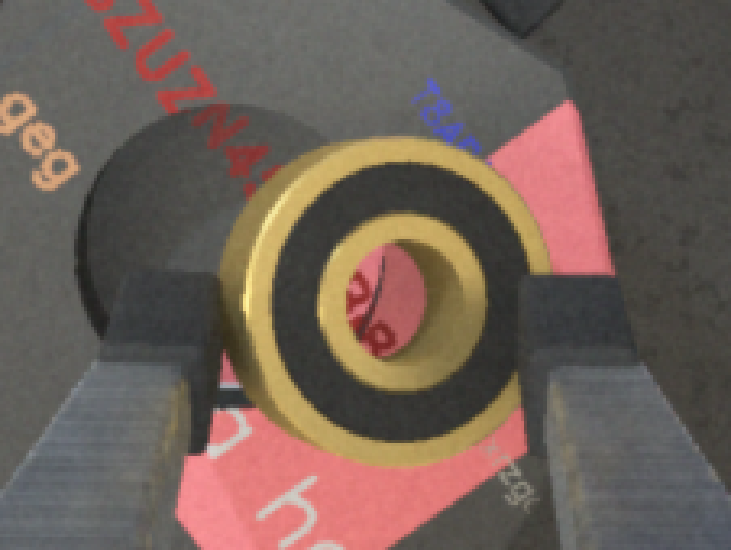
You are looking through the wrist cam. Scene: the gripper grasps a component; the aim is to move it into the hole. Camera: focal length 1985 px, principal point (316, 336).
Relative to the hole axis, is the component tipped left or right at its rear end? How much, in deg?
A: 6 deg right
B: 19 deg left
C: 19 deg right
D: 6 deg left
C
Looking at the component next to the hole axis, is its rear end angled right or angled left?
Right
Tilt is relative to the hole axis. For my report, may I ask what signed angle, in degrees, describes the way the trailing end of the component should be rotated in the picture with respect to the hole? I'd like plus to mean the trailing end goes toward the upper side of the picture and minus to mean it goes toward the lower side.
-7°
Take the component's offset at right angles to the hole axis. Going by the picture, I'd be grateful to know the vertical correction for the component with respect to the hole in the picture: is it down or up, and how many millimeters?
Up, 2.3 mm
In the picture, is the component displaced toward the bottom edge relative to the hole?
Yes
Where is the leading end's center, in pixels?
(369, 298)
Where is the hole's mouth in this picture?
(229, 259)
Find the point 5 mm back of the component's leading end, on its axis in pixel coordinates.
(391, 301)
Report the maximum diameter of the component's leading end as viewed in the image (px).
316
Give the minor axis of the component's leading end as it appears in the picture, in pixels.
295
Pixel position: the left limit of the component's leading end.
(216, 300)
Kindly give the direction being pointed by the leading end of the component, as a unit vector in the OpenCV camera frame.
[-0.32, -0.06, 0.95]
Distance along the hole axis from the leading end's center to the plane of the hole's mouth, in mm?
Hard to tell when looking along the axis: probably 0 to 13 mm. A look from the side would settle it.
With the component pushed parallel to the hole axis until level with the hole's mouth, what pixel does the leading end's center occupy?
(368, 286)
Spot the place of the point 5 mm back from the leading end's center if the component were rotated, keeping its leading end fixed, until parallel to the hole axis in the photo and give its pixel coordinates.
(369, 310)
